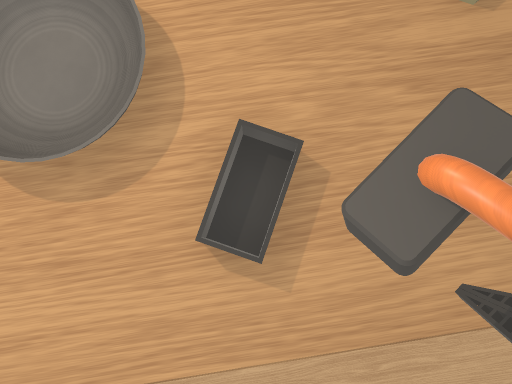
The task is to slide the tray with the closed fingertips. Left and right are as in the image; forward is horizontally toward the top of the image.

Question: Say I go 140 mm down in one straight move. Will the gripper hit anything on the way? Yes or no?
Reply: Yes
